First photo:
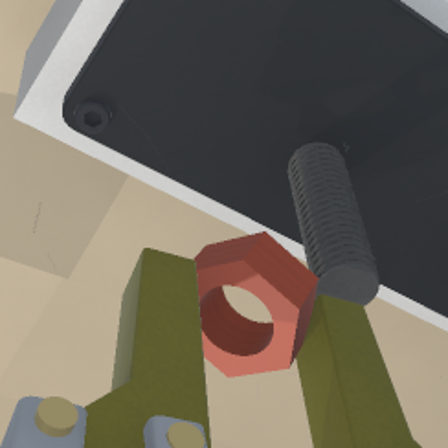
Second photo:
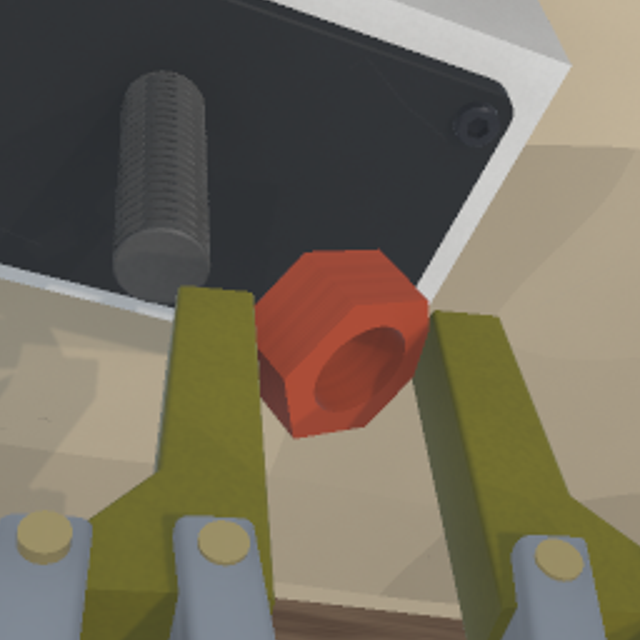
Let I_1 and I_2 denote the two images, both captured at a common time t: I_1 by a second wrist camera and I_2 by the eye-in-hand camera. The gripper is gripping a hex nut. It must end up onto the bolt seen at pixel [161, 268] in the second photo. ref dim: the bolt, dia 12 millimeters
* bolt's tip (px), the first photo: (347, 289)
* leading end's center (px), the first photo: (257, 289)
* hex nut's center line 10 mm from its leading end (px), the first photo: (235, 320)
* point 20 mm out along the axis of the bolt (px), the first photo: (369, 374)
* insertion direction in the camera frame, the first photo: [-0.10, -0.67, 0.74]
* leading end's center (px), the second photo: (312, 315)
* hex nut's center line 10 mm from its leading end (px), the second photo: (359, 368)
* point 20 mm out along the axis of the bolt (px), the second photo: (159, 383)
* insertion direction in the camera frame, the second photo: [-0.11, -0.64, 0.76]
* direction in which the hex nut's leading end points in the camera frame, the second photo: [-0.55, -0.61, 0.57]
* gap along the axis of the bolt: 6.2 mm
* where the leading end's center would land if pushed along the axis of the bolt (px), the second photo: (307, 282)
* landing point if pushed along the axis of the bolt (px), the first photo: (254, 264)

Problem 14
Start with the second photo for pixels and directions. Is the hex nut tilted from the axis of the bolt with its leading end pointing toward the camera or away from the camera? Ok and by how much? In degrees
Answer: 6.1° toward

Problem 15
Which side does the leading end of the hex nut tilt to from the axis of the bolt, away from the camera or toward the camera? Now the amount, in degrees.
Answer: 6.1° toward

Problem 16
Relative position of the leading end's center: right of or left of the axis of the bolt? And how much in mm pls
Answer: 17.5 mm right

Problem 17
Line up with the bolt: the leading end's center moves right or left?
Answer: left

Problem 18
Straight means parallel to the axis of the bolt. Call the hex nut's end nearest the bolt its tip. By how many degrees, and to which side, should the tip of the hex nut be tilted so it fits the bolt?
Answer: 27.5° to the right

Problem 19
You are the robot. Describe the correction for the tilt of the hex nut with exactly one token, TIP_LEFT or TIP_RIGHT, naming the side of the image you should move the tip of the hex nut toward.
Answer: TIP_RIGHT

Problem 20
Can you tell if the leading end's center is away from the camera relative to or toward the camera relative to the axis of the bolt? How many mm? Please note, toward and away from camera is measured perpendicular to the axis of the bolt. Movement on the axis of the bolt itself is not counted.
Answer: 3.5 mm away

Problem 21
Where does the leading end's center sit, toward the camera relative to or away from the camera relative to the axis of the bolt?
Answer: away
